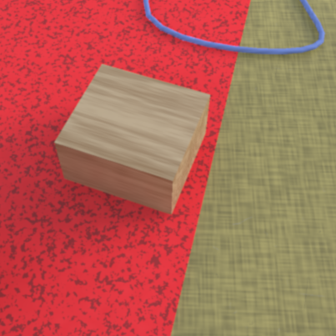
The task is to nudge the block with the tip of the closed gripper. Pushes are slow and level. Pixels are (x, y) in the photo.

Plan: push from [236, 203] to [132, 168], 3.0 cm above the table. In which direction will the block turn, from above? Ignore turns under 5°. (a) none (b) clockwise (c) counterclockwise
b

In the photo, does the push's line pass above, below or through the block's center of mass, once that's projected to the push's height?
Below it

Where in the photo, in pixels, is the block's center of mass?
[135, 137]

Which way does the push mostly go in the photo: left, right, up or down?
left
